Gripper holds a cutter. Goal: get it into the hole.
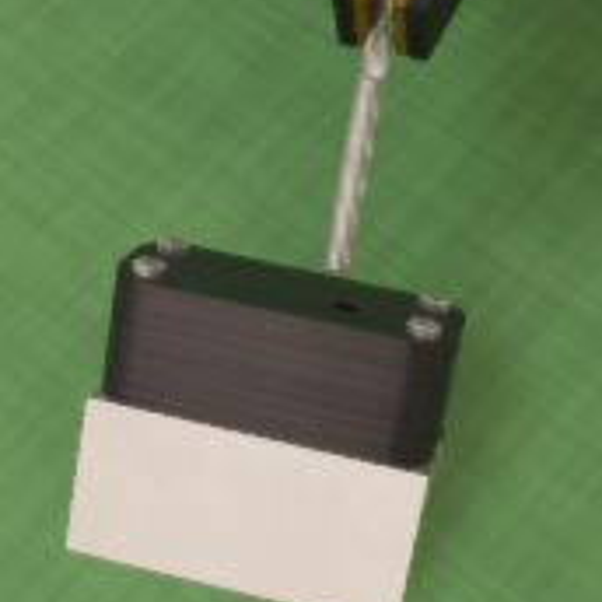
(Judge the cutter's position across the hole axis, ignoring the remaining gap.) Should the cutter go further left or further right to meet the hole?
right
